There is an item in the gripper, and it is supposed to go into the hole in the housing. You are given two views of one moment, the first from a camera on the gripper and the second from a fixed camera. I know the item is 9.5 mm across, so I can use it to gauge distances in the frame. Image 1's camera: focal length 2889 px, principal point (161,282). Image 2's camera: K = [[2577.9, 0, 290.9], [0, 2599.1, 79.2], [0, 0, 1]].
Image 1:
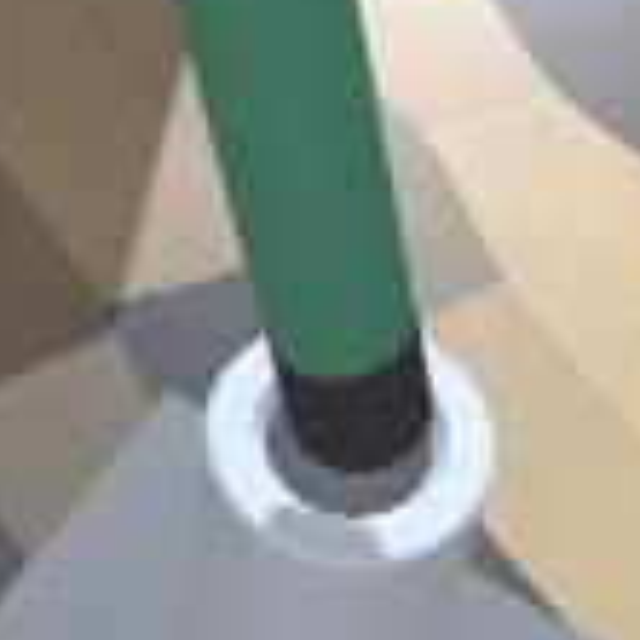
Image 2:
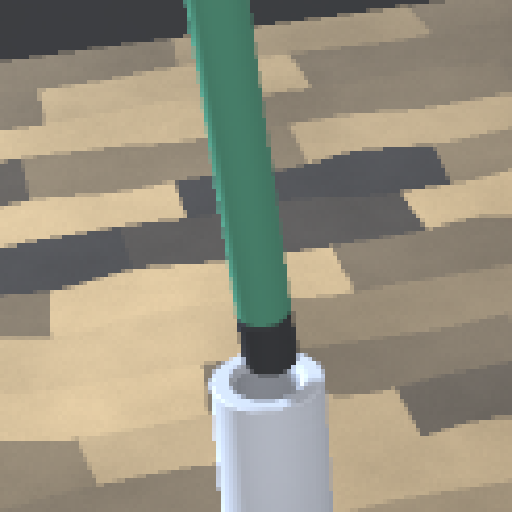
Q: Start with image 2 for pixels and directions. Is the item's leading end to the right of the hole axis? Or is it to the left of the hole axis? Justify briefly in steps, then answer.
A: Leading end at (271,359), hole at (267,378)
Gap along the axis ≈ 3.9 mm
Pushed straight in, it lands at (272,378)
Its miss has a component of 5.0 px to the right
Scale that way ≈ 5.84 px/mm
Offset = 5.0 / 5.84 = 0.9 mm
Answer: Right
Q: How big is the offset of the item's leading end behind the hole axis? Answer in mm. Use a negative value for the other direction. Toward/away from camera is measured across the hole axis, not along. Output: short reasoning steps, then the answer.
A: Image 2: leading end at (271,359), hole at (267,378)
Image 1: leading end at (361,416), hole at (350,437)
Let g be the gap along the axis, d the offset away from image 2's camera, and s the offset to the right in image 2
s ≈ 0.9 mm
In image 2 it looks 3.2 mm out along the axis: 0.84 g + 0.55 d = 3.2
In image 1 it looks 0.4 mm across the axis (right is positive): 0.81 d + 0.59 s = 0.4
Solving: g = 3.9 mm, d = -0.2 mm
Answer: -0.2
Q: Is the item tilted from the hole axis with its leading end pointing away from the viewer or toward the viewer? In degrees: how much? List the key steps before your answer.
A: If it were straight, the item would be seen about 57° from end-on
It's seen about 44° from end-on
Its rear end leans 57 - 44 = 13° toward the viewer, so its leading end points away from the viewer
Answer: Away, 13°
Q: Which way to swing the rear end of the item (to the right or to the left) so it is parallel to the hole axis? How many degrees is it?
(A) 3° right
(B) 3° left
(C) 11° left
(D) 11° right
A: A
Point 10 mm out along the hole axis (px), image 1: (370,353)
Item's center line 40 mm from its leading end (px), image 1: (277,46)
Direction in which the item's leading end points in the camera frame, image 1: [0.17, 0.53, 0.83]
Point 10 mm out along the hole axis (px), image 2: (263,328)
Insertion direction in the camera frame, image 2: [0.06, 0.89, 0.45]
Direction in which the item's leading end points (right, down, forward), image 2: [0.10, 0.76, 0.65]
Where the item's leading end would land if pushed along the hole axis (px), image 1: (354,447)
